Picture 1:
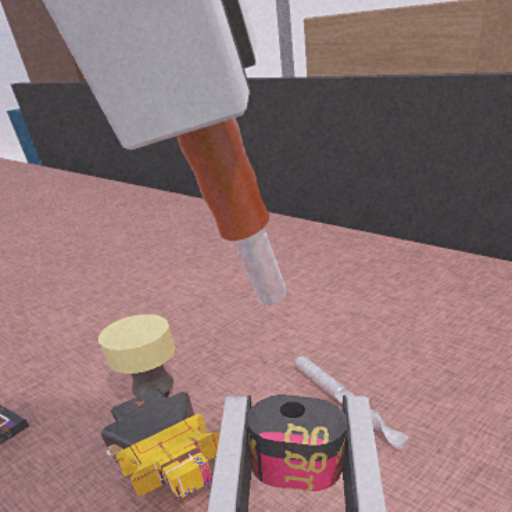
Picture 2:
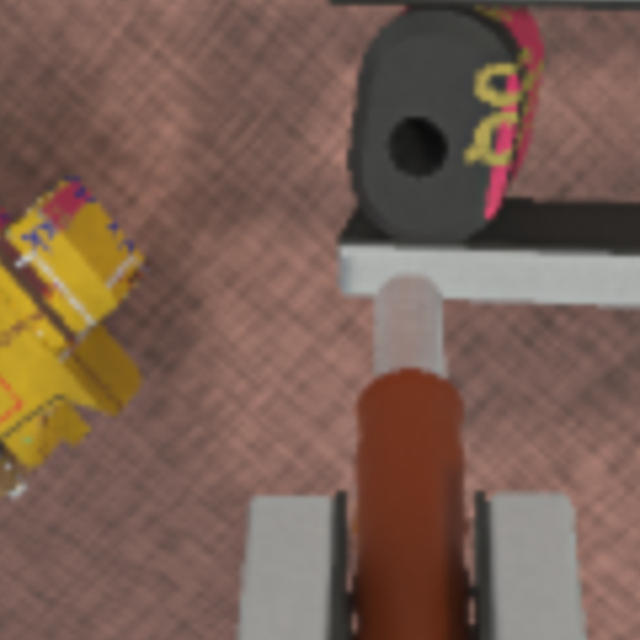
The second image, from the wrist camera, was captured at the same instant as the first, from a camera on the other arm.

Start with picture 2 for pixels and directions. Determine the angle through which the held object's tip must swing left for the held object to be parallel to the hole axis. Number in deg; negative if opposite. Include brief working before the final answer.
Tip at (409, 299)
30 mm back along its center line: (411, 595)
If it were straight, that would be at (300, 477)
The difference has a component of 101.9 px right
At about 16.61 px/mm, that's 101.9 / 16.61 = 6.1 mm
Its rear end leans asin(6.1 / 30) = 12° that way, so its tip points left
Answer: -12

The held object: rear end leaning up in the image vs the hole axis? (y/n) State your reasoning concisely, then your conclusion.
Tip at (409, 299)
30 mm back along its center line: (411, 595)
If it were straight, that would be at (300, 477)
The difference has a component of 122.4 px down in the image
At about 15.04 px/mm, that's 122.4 / 15.04 = 8.1 mm
Its rear end leans asin(8.1 / 30) = 16° that way, so its tip points up in the image
Answer: No

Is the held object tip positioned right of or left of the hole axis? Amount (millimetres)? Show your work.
Tip at (409, 299), hole at (417, 147)
Gap along the axis ≈ 28.3 mm
Pushed straight in, it lands at (478, 186)
Its miss has a component of 60.9 px right
Scale that way ≈ 11.49 px/mm
Offset = 60.9 / 11.49 = 5.3 mm
Answer: 5.3 mm right

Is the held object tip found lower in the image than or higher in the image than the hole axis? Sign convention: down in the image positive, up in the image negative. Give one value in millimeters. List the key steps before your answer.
Tip at (409, 299), hole at (417, 147)
Gap along the axis ≈ 28.3 mm
Pushed straight in, it lands at (478, 186)
Its miss has a component of 35.4 px down in the image
Scale that way ≈ 11.46 px/mm
Offset = 35.4 / 11.46 = 3.1 mm
Answer: 3.1
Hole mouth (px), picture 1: (292, 409)
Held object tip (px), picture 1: (272, 295)
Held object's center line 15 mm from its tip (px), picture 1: (237, 208)
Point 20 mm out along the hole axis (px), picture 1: (292, 324)
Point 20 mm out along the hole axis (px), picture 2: (363, 218)
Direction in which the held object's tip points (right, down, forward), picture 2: [-0.01, -0.69, 0.73]
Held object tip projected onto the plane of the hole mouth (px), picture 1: (276, 427)
